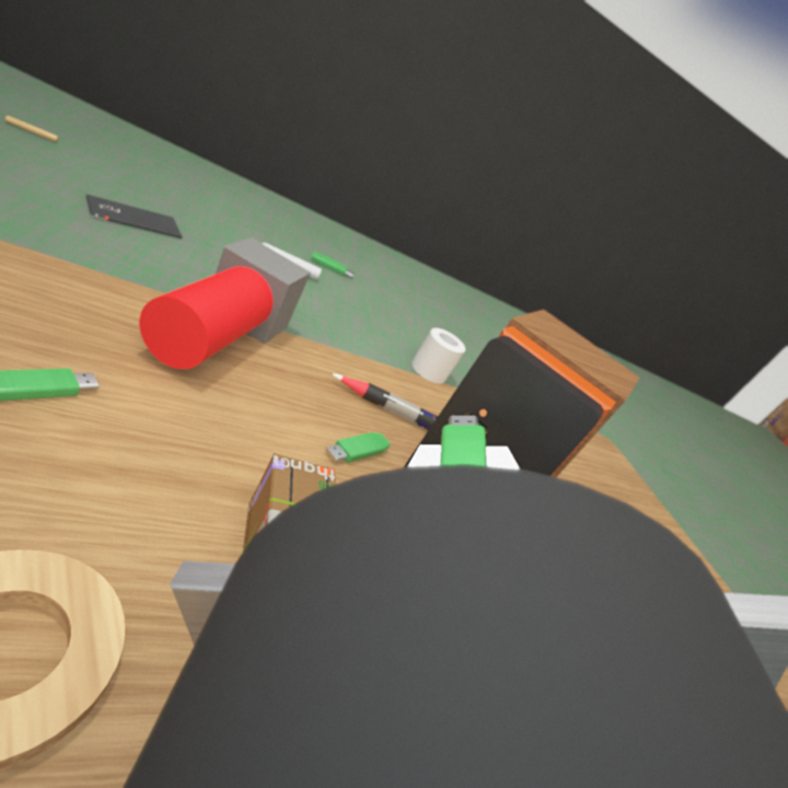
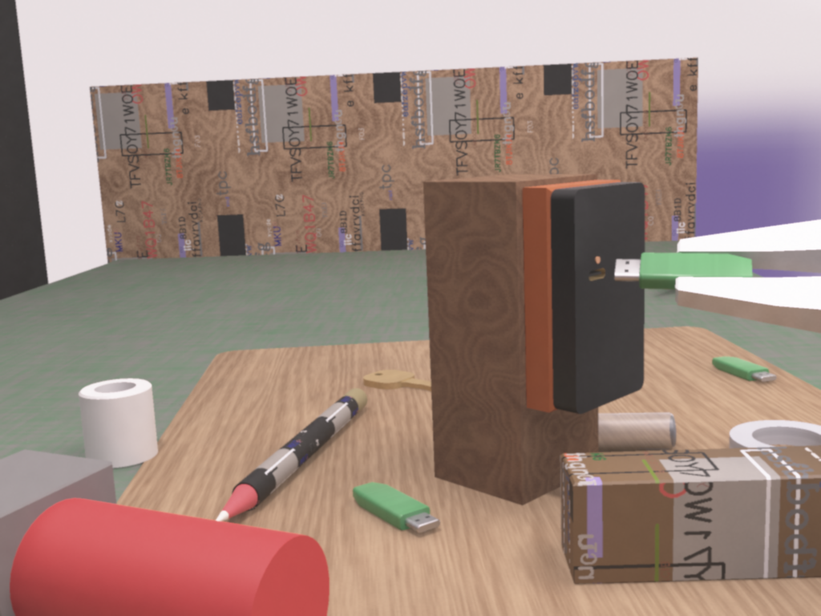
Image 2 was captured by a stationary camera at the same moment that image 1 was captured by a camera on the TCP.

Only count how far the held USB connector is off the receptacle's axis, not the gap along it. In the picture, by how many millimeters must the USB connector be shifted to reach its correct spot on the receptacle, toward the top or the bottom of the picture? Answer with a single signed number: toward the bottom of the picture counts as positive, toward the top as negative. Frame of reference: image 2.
+1.7 mm

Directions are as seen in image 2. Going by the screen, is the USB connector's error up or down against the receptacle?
The error is up on the screen.

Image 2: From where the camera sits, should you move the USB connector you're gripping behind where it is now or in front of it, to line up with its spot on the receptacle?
Behind

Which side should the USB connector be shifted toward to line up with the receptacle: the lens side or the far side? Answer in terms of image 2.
the far side

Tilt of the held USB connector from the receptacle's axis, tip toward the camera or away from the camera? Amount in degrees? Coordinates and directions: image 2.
toward, 28°

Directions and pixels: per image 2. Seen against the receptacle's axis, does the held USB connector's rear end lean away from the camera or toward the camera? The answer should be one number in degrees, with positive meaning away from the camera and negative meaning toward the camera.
28

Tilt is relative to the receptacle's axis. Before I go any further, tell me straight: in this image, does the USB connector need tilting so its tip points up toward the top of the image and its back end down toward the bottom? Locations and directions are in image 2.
Yes

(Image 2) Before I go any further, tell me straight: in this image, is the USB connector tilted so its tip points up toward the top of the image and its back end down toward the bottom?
No

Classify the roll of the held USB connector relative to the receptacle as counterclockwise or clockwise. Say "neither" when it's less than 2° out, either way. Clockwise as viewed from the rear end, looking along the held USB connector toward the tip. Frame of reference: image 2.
counterclockwise

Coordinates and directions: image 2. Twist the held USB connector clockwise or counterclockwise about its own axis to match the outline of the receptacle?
clockwise

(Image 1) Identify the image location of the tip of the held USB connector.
(463, 418)

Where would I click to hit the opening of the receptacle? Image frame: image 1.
(475, 423)

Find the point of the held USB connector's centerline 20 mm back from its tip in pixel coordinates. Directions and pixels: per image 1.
(463, 460)

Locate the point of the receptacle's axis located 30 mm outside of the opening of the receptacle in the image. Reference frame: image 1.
(430, 453)

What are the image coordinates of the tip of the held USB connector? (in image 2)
(615, 270)

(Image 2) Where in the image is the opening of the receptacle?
(597, 274)

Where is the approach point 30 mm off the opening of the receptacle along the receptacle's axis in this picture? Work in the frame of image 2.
(692, 282)

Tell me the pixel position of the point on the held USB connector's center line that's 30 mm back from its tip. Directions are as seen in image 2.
(727, 272)

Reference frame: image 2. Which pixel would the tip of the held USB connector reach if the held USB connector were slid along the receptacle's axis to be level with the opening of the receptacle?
(592, 268)

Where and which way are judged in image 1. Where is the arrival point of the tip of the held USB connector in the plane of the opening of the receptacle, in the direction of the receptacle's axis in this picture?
(473, 412)

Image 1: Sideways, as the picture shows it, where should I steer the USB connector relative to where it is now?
Further right

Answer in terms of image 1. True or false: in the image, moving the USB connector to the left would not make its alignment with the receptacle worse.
False
